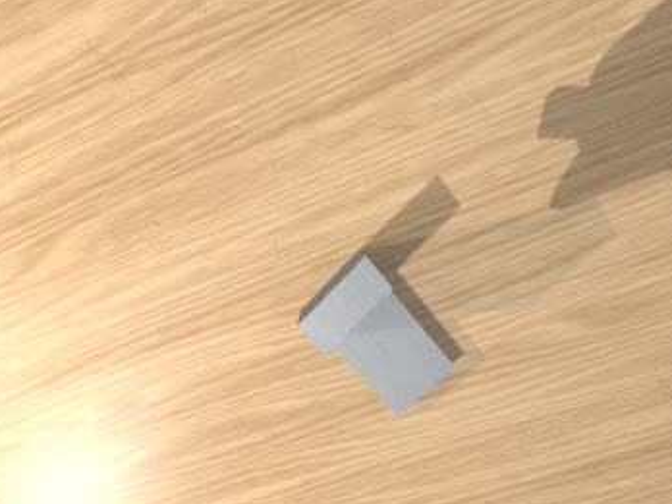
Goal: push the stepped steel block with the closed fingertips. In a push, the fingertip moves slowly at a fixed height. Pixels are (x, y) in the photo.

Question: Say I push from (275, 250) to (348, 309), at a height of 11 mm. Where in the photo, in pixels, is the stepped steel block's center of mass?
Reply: (361, 322)

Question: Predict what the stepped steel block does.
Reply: It slides along with almost no turn.
